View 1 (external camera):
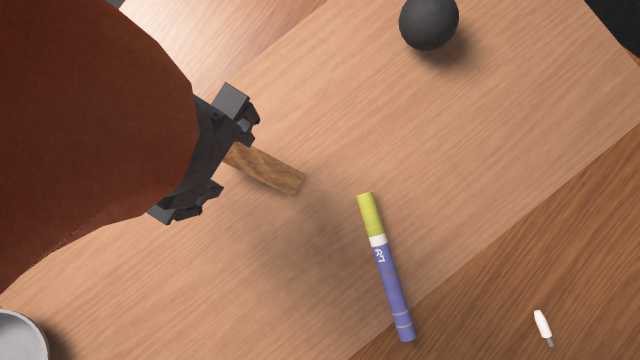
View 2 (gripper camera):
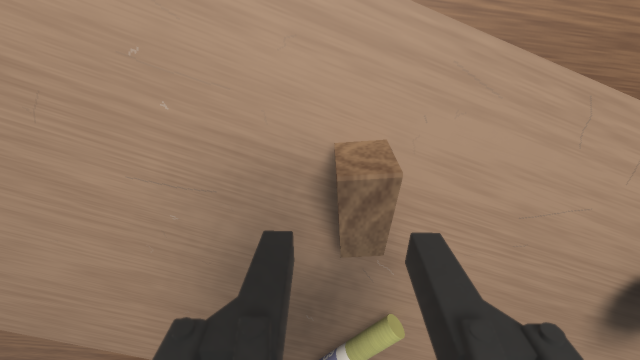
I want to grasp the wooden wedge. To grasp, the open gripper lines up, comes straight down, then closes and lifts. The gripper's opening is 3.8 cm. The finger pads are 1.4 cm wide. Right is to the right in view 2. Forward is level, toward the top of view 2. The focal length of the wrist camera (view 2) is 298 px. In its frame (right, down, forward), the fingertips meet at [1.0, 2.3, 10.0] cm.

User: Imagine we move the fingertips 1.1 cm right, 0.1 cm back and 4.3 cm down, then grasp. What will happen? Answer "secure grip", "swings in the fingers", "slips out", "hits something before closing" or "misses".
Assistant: secure grip
